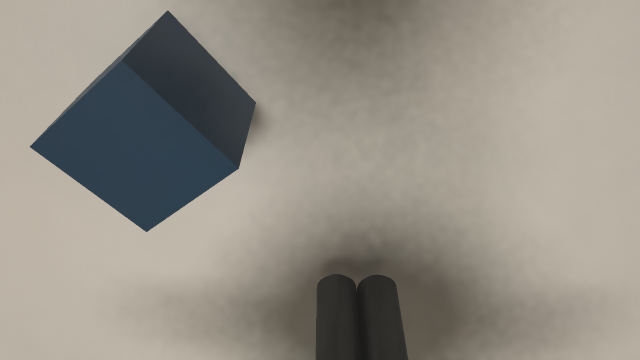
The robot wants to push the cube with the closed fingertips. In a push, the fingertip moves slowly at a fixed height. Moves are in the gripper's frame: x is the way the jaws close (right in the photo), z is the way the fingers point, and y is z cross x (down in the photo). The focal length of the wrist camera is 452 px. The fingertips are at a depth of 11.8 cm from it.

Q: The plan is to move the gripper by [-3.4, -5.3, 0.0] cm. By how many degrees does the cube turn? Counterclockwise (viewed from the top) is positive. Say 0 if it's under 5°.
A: 23

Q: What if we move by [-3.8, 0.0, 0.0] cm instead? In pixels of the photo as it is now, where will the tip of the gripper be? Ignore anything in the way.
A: [210, 286]

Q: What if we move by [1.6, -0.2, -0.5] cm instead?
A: [420, 300]
